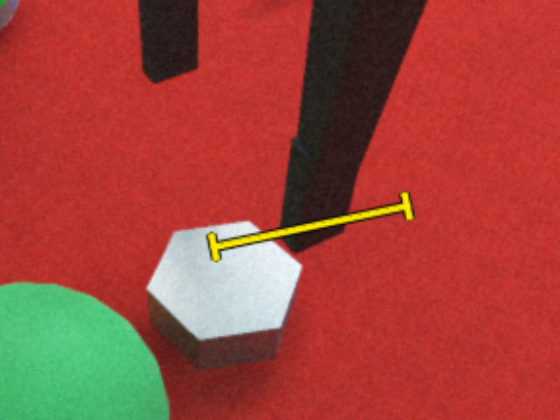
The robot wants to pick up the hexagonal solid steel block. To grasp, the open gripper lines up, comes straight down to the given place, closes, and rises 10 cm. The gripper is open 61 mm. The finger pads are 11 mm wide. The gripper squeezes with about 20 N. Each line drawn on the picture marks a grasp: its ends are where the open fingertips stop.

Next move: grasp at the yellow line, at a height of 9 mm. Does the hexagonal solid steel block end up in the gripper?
No
